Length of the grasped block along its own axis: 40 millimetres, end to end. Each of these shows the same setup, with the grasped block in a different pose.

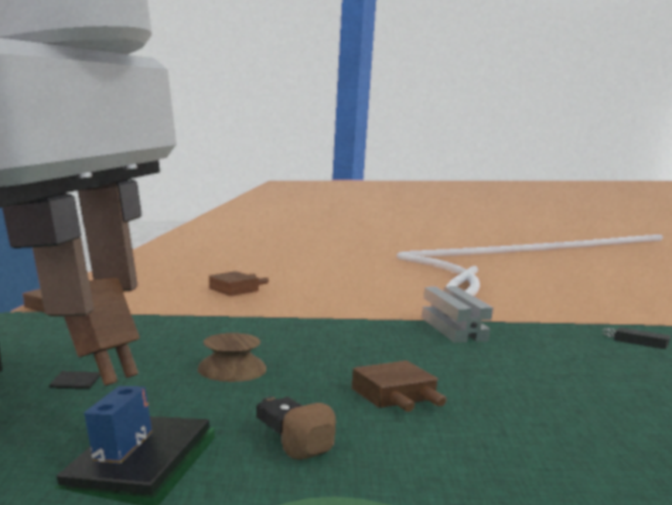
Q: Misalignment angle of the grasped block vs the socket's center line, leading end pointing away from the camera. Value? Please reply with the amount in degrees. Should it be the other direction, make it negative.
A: -18.1
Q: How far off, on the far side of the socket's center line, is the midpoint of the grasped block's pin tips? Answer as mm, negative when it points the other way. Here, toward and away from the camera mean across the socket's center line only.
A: 5.4
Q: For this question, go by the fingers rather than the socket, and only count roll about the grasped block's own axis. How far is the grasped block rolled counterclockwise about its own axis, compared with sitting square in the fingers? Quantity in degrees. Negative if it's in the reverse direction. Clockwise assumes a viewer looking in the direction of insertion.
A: 1.5
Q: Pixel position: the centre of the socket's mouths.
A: (115, 399)

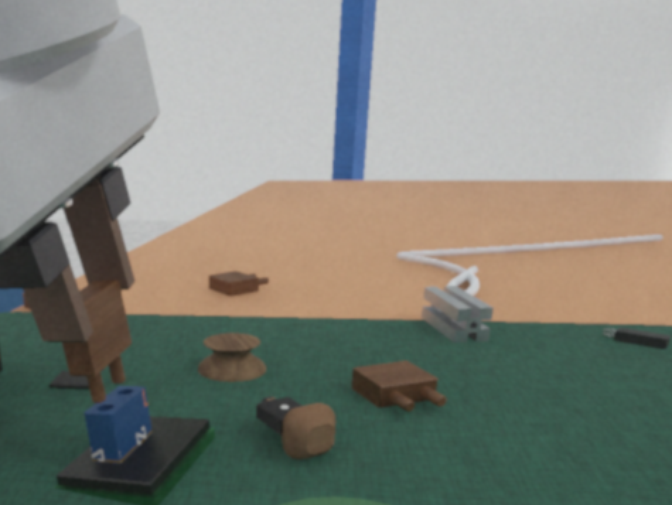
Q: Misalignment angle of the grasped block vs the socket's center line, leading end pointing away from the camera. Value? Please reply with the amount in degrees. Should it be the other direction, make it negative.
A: 4.7
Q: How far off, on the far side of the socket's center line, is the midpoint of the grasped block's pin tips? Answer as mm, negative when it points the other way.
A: 1.1
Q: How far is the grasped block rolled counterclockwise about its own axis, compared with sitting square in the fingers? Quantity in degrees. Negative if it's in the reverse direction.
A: 0.0
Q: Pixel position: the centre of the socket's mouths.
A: (115, 399)

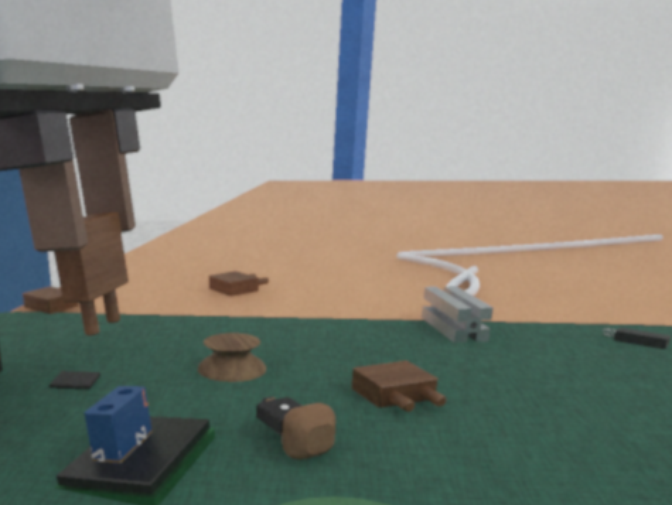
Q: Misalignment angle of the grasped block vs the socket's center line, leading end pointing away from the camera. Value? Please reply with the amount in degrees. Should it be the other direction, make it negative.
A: 0.0
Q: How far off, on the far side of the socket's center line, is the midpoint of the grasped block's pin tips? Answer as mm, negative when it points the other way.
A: 0.0
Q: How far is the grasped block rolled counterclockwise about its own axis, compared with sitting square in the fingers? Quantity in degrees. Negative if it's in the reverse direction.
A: 0.0
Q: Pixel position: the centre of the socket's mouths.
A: (115, 399)

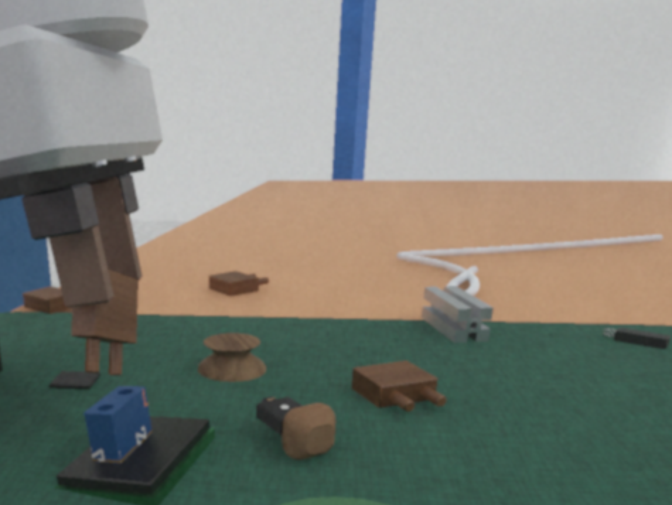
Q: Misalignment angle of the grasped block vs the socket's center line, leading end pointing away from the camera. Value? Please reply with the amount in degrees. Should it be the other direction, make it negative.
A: -20.2
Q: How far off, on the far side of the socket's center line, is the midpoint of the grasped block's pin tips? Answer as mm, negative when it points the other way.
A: 9.6
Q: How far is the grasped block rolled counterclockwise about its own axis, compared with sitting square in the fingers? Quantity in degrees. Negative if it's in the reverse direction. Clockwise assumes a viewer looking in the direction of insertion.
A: -13.5
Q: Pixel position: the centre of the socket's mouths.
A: (115, 399)

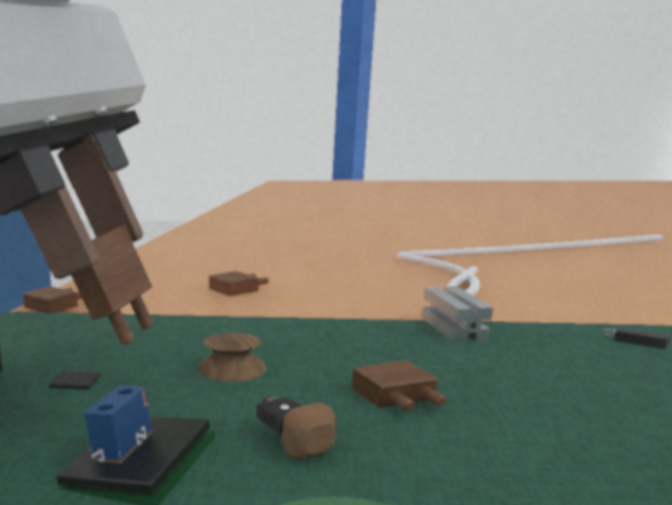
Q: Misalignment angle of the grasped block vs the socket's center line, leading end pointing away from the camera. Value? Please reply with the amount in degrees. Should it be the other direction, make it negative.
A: -5.1
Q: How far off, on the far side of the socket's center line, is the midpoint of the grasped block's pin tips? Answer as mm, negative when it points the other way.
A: 8.2
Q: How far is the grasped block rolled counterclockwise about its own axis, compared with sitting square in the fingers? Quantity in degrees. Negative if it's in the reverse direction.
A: -3.5
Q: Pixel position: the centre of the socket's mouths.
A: (115, 399)

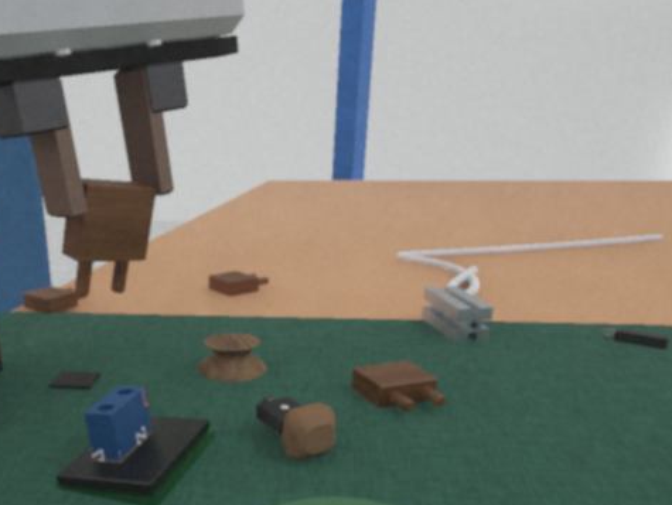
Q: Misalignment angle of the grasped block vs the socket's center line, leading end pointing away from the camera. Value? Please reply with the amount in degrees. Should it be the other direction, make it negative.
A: 6.9
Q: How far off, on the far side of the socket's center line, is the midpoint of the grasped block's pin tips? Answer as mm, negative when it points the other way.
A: 3.3
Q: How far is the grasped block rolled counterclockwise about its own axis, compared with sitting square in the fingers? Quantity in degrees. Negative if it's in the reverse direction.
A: -0.2
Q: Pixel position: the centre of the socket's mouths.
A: (115, 399)

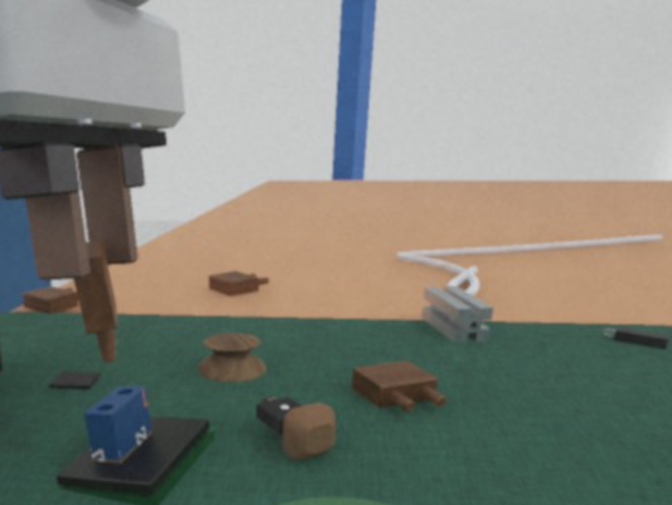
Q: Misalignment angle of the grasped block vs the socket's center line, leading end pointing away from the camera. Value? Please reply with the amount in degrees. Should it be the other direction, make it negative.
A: 4.0
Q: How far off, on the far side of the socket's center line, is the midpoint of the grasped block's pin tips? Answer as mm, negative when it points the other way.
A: 2.0
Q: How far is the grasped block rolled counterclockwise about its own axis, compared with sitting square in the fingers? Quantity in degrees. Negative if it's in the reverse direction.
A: 27.9
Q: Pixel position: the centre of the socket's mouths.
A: (115, 399)
